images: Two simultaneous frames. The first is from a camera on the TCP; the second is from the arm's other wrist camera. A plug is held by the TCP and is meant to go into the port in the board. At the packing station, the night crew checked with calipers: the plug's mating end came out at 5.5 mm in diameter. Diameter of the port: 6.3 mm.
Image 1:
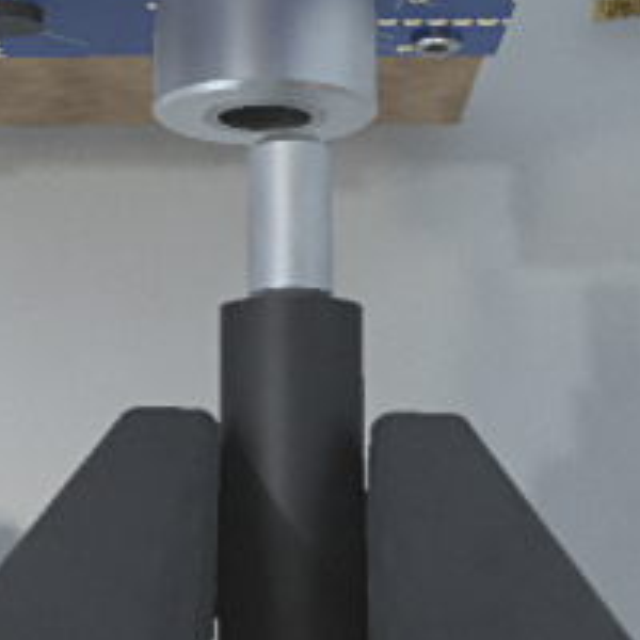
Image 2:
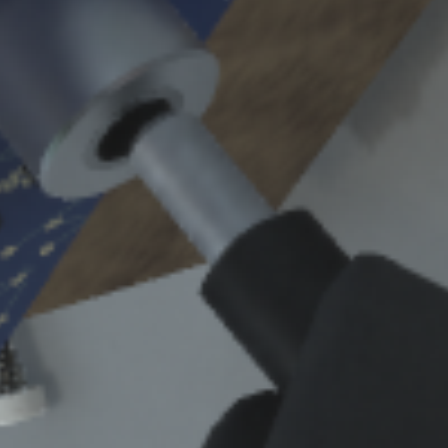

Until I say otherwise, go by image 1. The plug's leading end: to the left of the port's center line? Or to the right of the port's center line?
Right
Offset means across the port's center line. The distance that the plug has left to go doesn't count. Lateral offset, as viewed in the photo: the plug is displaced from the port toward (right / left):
Right
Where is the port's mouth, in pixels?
(265,117)
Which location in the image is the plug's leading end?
(290,139)
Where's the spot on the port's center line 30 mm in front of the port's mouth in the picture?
(264,600)
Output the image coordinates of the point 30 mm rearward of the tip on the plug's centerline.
(292,628)
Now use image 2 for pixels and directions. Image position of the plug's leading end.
(156,130)
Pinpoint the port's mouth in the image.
(133,129)
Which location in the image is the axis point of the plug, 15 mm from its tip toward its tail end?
(294,301)
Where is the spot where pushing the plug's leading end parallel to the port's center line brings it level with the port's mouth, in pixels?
(142,113)
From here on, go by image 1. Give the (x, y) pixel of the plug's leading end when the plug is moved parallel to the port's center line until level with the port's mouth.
(290,116)
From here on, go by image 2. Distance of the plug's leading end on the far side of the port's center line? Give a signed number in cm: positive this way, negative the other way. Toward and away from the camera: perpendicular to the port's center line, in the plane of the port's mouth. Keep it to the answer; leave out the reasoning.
-0.12
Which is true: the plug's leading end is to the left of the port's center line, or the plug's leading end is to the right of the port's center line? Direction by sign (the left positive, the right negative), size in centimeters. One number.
-0.12
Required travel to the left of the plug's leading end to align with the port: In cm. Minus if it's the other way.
0.12
